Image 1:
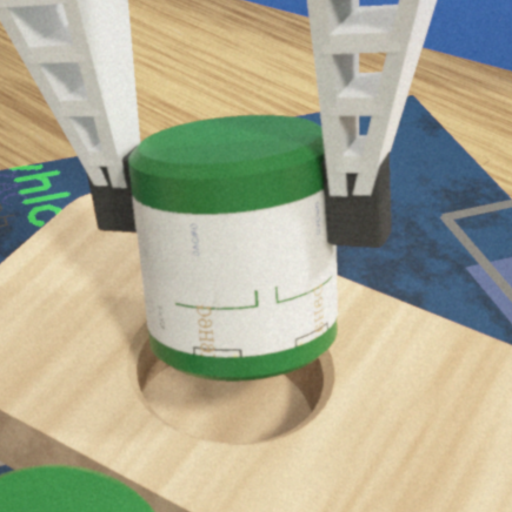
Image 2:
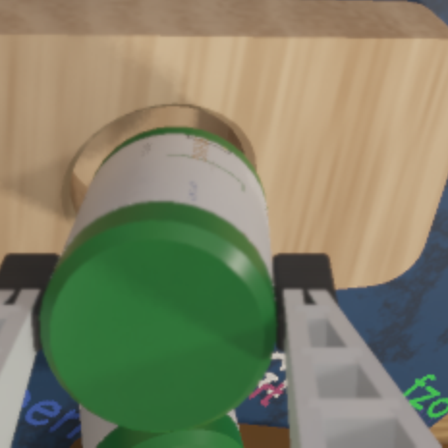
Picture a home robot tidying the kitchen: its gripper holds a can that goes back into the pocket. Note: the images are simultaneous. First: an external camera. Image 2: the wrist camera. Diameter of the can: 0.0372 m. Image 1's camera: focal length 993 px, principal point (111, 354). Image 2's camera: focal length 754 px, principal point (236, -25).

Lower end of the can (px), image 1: (243, 342)
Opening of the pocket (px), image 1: (230, 364)
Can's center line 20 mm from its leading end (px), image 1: (236, 248)
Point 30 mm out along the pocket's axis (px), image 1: (242, 252)
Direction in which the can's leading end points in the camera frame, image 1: [0.12, 0.89, 0.44]
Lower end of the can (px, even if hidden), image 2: (177, 206)
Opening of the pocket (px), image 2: (162, 186)
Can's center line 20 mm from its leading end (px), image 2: (169, 259)
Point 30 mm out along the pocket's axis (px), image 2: (189, 296)
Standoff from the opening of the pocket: 7.1 mm
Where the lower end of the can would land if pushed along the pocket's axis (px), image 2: (171, 183)
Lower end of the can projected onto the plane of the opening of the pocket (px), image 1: (240, 366)

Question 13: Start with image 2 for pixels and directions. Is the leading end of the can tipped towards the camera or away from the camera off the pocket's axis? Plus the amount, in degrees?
18 deg away

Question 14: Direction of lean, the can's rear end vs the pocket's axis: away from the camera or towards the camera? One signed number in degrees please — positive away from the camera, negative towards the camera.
-18

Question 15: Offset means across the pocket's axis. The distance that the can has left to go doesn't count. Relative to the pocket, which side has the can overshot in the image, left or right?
Right

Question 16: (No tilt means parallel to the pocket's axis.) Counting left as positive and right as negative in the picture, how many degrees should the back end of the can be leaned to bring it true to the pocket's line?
-12°

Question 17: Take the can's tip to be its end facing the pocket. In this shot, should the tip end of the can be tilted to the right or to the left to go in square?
It should be tilted to the left.
